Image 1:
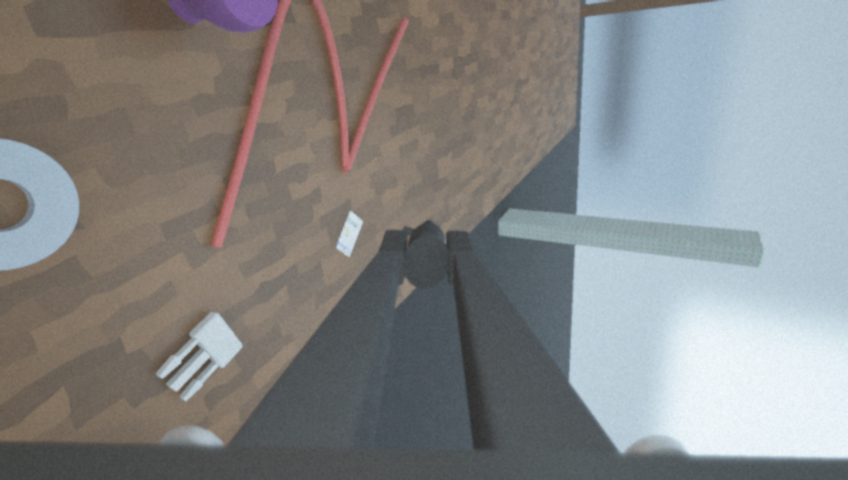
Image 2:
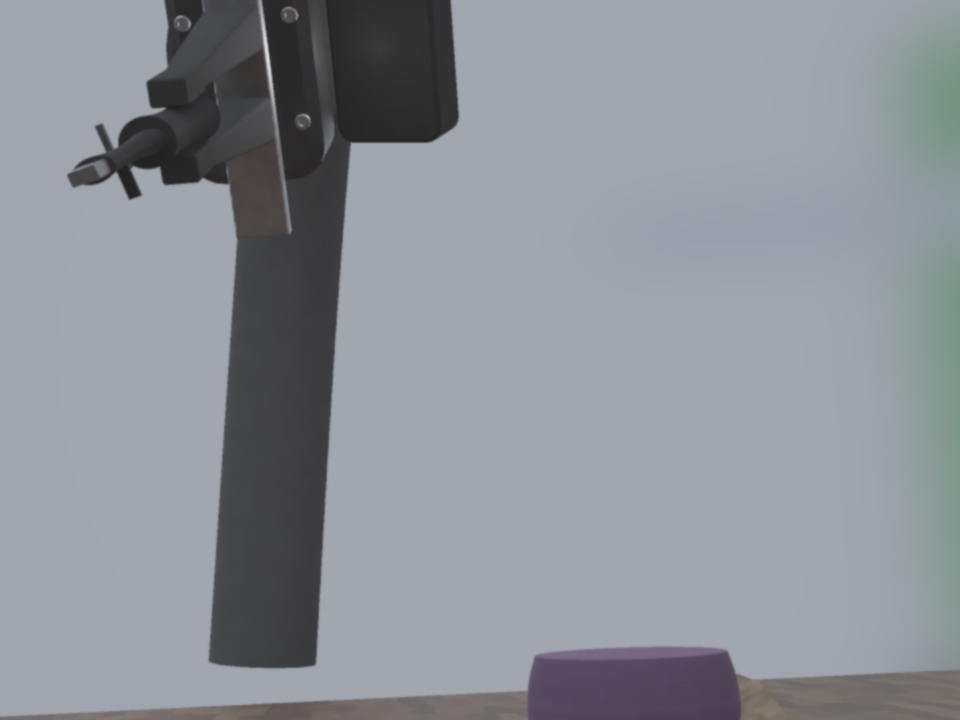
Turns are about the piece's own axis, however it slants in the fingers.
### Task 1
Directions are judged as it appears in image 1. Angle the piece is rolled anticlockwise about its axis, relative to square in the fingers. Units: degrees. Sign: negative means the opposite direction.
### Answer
-16

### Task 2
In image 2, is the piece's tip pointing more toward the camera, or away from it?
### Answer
toward

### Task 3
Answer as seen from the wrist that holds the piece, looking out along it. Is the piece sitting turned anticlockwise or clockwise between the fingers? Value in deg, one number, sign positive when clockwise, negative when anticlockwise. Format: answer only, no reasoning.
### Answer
16
